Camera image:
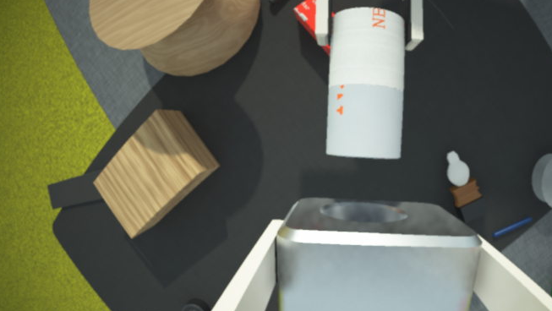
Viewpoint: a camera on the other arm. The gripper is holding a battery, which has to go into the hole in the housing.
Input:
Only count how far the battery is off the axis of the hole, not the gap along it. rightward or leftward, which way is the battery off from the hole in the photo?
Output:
leftward
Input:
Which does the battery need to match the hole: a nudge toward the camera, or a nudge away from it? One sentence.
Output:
It needs a nudge toward the camera.
